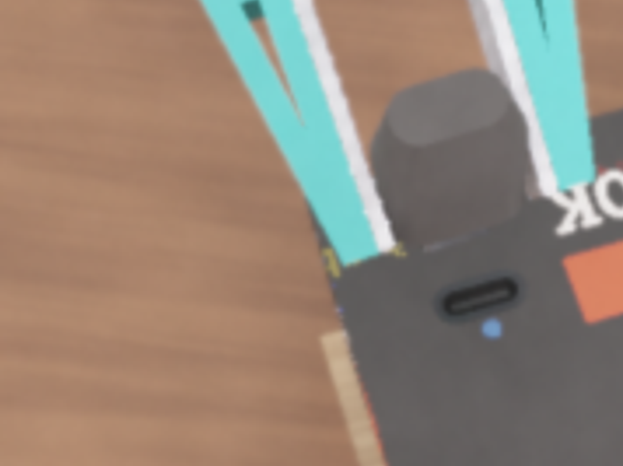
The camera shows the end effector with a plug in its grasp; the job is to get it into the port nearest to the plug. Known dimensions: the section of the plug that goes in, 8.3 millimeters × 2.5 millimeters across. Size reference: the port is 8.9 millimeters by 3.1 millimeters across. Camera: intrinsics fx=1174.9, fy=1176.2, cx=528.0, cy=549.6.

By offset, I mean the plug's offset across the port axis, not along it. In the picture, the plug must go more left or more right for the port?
More right
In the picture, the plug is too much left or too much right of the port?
Too much left
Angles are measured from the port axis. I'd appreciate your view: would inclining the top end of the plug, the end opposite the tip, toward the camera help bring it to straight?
No
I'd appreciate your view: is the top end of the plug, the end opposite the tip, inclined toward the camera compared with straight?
Yes
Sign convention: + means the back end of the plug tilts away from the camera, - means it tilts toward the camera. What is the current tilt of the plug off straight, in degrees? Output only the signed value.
-6.4
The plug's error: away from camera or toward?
Away from the camera.
